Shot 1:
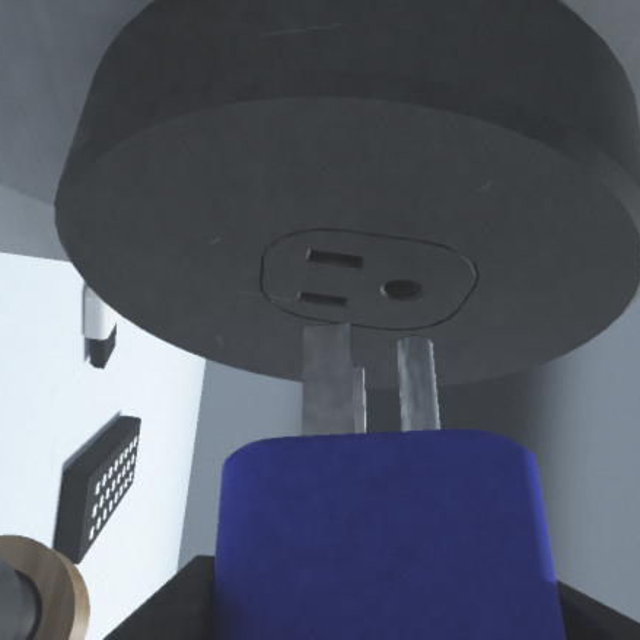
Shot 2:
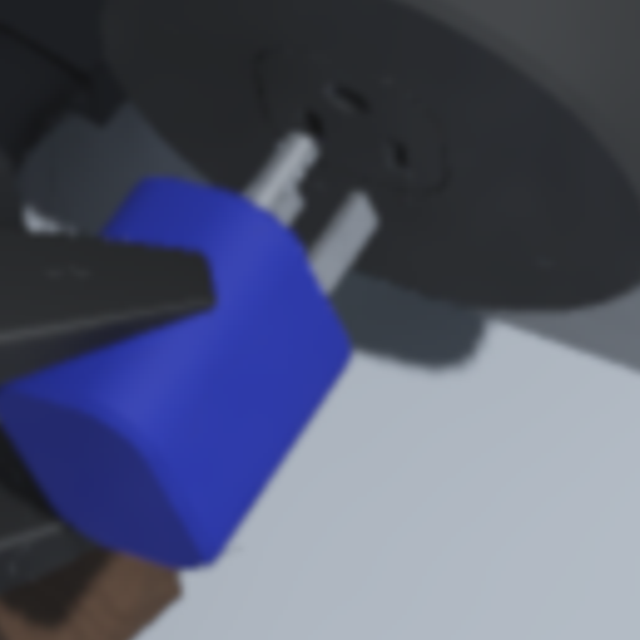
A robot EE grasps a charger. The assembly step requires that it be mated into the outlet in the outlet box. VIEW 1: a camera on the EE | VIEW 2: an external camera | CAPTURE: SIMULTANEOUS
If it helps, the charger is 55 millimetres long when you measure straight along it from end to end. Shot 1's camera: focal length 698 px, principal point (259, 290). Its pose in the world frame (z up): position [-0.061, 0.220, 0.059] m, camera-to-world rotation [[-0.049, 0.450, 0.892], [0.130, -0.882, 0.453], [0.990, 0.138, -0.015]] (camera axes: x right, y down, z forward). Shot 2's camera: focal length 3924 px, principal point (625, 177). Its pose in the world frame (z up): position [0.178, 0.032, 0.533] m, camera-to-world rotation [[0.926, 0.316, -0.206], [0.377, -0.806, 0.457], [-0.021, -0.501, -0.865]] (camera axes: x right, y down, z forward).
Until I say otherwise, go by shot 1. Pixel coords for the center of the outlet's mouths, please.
(363, 285)

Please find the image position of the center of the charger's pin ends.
(371, 344)

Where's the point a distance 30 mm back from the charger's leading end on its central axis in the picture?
(380, 568)

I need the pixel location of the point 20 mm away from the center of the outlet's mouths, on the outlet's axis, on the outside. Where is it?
(354, 414)

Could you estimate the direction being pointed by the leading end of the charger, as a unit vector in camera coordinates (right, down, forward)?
[0.05, -0.84, 0.54]

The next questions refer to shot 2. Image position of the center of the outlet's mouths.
(351, 122)

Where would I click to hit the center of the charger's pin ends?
(317, 171)

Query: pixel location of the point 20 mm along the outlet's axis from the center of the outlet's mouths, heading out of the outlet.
(289, 239)

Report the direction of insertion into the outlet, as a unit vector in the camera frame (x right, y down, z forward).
[0.38, -0.80, 0.46]

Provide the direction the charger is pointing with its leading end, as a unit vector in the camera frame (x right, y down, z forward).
[0.47, -0.73, 0.50]

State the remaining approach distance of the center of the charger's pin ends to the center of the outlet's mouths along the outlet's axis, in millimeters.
9.6 mm

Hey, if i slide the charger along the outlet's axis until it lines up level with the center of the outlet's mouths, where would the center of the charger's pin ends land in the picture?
(346, 114)

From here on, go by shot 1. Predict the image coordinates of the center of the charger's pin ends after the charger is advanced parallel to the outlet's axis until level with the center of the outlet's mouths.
(375, 285)

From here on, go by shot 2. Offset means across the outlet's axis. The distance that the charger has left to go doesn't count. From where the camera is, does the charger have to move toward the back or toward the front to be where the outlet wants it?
back

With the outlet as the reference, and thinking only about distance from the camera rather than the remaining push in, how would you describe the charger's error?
Closer to the camera than the target

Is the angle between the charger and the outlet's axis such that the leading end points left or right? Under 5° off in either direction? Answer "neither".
right

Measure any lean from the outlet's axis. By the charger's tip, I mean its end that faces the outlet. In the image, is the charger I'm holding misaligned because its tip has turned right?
Yes

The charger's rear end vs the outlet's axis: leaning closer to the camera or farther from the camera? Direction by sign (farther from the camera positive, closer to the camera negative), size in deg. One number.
-2

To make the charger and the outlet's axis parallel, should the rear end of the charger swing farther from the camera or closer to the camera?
farther

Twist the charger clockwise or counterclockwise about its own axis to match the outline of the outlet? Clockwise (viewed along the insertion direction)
clockwise

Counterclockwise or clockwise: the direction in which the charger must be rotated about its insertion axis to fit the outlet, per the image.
clockwise
